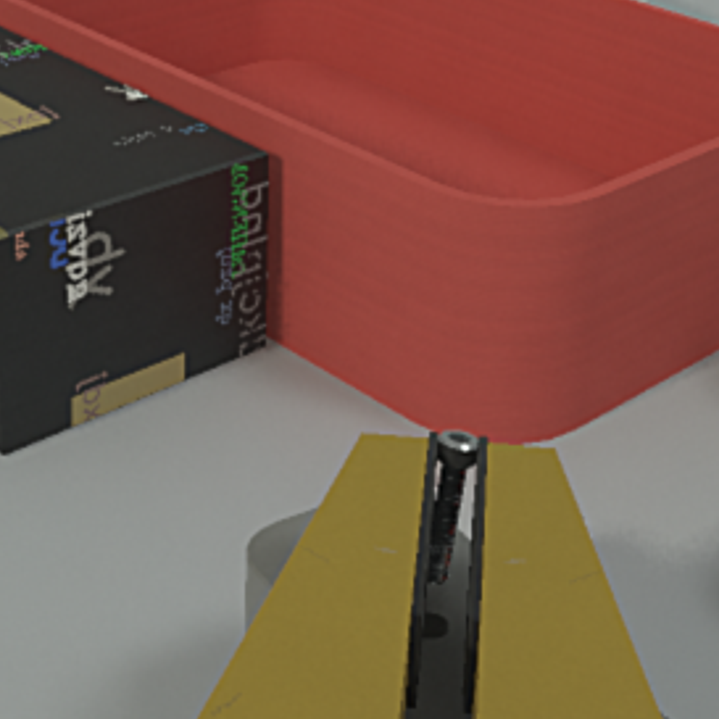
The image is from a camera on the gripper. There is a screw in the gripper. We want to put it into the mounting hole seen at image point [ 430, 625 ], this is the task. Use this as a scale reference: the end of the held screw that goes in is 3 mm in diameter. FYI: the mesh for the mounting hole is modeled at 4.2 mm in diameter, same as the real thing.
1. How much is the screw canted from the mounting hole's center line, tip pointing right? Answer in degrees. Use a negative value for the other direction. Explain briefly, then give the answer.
Tip at (434, 578)
10 mm back along its center line: (449, 494)
If it were straight, that would be at (439, 501)
The difference has a component of 9.2 px right
At about 9.35 px/mm, that's 9.2 / 9.35 = 1.0 mm
Its top leans asin(1.0 / 10) = 6° that way, so its tip points left
=> -6
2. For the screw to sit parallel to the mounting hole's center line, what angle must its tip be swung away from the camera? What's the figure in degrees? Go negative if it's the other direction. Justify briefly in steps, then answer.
Tip at (434, 578)
10 mm back along its center line: (449, 494)
If it were straight, that would be at (439, 501)
The difference has a component of 9.8 px away from the camera
At about 5.44 px/mm, that's 9.8 / 5.44 = 1.8 mm
Its top leans asin(1.8 / 10) = 10° that way, so its tip points towards the camera
=> 10
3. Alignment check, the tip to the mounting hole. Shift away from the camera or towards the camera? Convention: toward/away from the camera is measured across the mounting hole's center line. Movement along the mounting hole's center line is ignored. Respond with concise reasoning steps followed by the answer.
Tip at (434, 578), mounting hole at (430, 625)
Gap along the axis ≈ 1.5 mm
Pushed straight in, it lands at (433, 589)
Its miss has a component of 36.0 px away from the camera
Scale that way ≈ 5.99 px/mm
Offset = 36.0 / 5.99 = 6.0 mm
=> Towards
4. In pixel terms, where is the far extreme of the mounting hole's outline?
(431, 612)
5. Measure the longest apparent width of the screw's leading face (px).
27
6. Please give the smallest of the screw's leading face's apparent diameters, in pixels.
13
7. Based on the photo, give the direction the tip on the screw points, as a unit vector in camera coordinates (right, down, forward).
[-0.15, 0.96, 0.22]
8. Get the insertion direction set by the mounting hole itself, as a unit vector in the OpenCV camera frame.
[-0.04, 0.92, 0.39]
